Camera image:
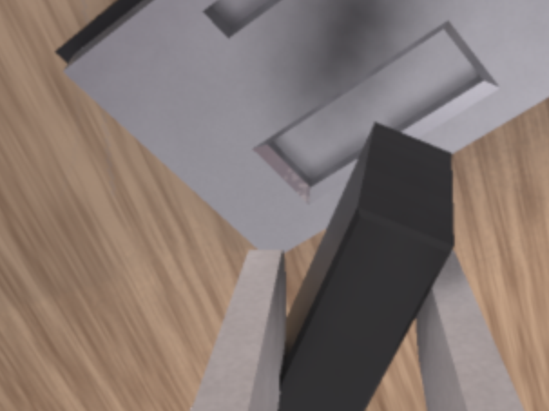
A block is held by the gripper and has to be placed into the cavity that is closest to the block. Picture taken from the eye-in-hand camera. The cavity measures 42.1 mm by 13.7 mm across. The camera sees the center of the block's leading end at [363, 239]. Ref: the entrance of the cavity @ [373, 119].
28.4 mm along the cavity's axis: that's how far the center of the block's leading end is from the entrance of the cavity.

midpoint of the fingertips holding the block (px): [350, 285]
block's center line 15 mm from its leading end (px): [352, 300]
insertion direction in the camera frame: [0.00, -0.49, 0.87]
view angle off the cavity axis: 33°
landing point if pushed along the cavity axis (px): [359, 137]
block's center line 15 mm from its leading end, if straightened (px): [366, 312]
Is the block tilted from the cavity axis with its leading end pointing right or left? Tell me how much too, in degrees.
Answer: 7° right
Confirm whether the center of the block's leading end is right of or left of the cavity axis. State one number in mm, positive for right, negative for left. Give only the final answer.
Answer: -2.8
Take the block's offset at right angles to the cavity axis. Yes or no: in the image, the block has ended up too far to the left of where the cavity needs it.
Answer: Yes
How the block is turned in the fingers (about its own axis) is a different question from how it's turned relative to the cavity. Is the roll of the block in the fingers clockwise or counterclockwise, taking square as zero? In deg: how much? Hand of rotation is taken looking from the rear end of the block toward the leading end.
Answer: 21° clockwise
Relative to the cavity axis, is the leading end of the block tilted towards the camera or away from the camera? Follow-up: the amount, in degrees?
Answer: 9° away
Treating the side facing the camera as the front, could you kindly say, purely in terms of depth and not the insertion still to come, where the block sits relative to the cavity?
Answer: Behind it
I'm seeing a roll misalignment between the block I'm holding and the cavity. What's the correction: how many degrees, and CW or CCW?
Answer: 32° CW
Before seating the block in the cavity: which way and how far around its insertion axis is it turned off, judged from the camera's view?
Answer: counterclockwise 32°
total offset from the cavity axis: 5.0 mm
